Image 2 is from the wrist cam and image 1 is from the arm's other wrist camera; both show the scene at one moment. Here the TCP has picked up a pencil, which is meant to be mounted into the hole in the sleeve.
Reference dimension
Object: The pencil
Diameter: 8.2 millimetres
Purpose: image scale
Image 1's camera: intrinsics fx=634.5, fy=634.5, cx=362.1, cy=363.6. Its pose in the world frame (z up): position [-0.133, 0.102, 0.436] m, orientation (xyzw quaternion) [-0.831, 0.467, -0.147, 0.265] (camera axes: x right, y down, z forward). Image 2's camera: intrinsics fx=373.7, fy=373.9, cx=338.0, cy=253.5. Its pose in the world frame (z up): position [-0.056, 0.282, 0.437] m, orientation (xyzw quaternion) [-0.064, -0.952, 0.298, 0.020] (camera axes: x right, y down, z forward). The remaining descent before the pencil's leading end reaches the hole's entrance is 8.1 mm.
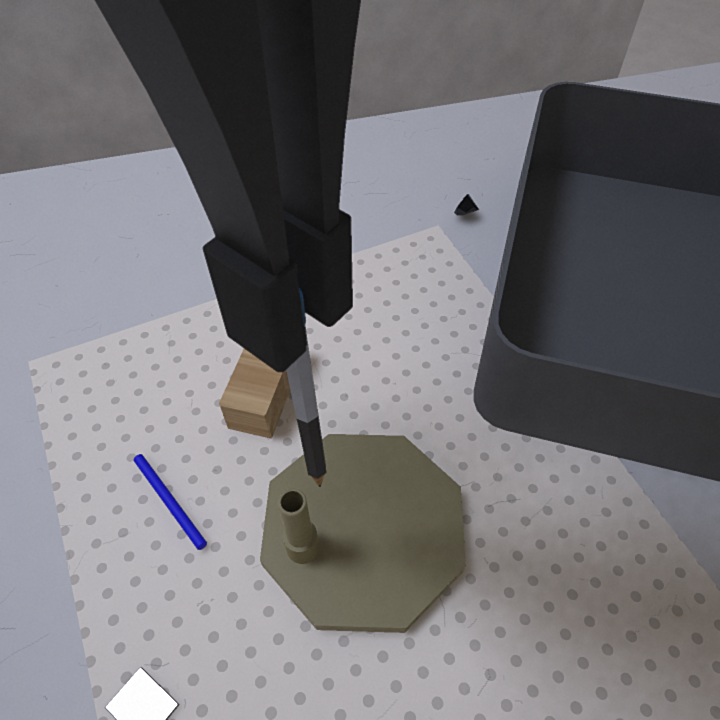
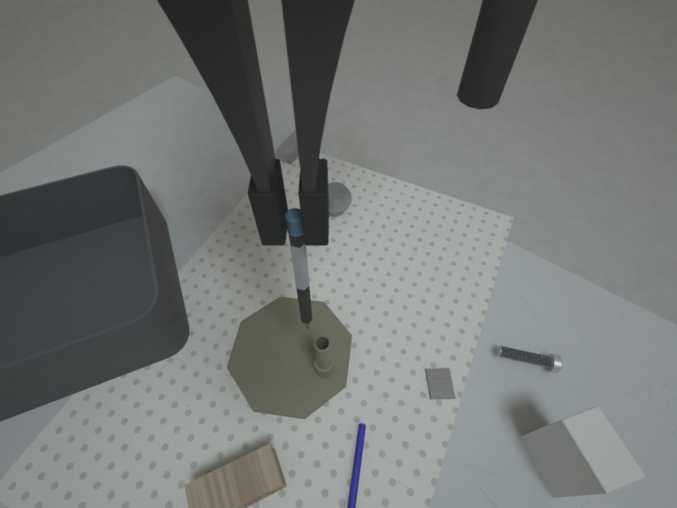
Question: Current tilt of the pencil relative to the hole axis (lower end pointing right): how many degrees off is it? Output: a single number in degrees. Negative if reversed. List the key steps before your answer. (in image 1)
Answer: Lower end at [319, 486]
50 mm back along its center line: [309, 427]
If it were straight, that would be at [311, 425]
The difference has a component of 2.3 px left
At about 2.91 px/mm, that's 2.3 / 2.91 = 0.8 mm
Its top leans asin(0.8 / 50) = 1° that way, so its lower end points right
Final answer: 1
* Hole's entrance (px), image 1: [291, 501]
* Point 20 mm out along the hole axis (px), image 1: [287, 481]
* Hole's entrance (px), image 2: [322, 343]
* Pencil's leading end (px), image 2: [307, 328]
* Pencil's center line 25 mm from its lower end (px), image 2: [305, 312]
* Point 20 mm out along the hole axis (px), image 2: [321, 331]
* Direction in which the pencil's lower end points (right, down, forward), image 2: [-0.02, 0.57, 0.82]
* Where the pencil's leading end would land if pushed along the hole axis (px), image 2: [308, 333]
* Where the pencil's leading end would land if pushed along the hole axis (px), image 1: [321, 494]
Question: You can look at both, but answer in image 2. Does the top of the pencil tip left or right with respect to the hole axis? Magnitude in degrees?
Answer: 1° right
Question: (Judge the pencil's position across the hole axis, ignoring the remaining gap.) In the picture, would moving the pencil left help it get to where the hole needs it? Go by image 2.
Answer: No
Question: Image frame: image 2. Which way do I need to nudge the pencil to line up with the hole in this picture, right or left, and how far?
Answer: Right, 8.8 mm
